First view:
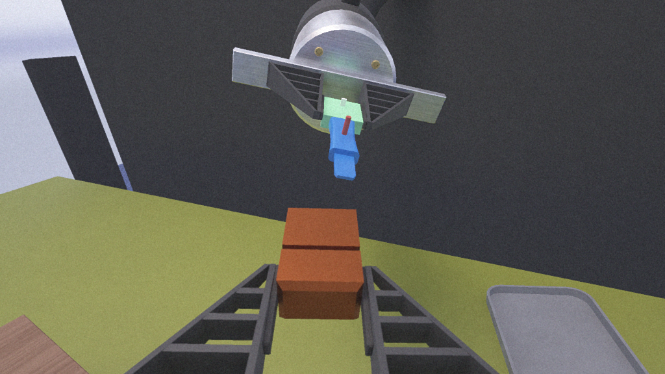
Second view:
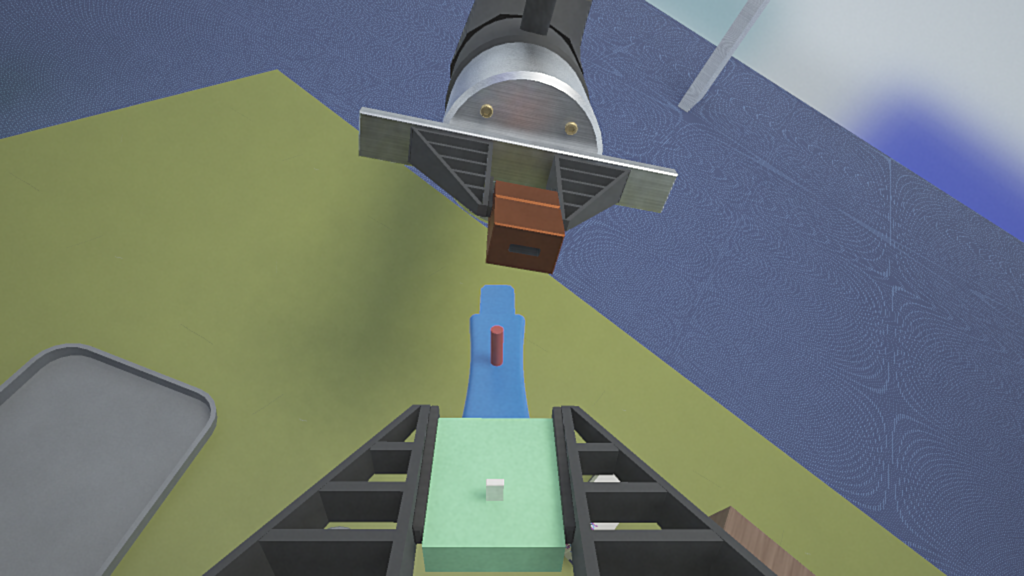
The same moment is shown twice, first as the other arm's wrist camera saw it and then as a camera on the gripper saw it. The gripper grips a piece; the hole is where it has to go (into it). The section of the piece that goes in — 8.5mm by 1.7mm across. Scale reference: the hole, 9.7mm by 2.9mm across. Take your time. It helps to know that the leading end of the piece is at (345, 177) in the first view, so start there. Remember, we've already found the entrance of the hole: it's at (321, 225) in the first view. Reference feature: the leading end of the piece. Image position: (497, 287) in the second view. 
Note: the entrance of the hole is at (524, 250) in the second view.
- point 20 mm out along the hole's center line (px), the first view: (322, 190)
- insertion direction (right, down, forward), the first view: [0.01, 0.57, -0.82]
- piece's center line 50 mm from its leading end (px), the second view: (495, 445)
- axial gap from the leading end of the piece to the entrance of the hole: 25.1 mm
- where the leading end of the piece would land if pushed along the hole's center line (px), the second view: (498, 237)
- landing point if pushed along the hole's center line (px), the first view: (348, 219)
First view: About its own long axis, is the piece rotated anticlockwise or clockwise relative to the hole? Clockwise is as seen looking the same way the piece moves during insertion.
anticlockwise
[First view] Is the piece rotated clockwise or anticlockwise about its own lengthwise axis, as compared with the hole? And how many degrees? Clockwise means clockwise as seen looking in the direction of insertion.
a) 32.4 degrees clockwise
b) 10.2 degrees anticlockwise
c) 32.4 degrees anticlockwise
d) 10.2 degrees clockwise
b
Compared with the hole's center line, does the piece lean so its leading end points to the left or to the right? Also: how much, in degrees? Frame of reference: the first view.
left, 0.2 degrees
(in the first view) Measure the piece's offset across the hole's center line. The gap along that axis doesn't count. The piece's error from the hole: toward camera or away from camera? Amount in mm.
Toward camera, 2.4 mm.
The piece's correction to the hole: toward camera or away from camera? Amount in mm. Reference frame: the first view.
Away from camera, 2.4 mm.
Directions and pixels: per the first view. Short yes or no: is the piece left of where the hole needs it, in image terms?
No
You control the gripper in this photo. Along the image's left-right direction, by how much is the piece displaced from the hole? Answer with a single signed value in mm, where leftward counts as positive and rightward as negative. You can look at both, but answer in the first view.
-8.8 mm
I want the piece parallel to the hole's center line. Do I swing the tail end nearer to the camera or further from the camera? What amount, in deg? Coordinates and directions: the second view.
further, 1.9 degrees
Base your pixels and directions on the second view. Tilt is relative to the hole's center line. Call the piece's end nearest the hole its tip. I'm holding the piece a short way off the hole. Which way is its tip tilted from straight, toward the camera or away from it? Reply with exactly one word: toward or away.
away
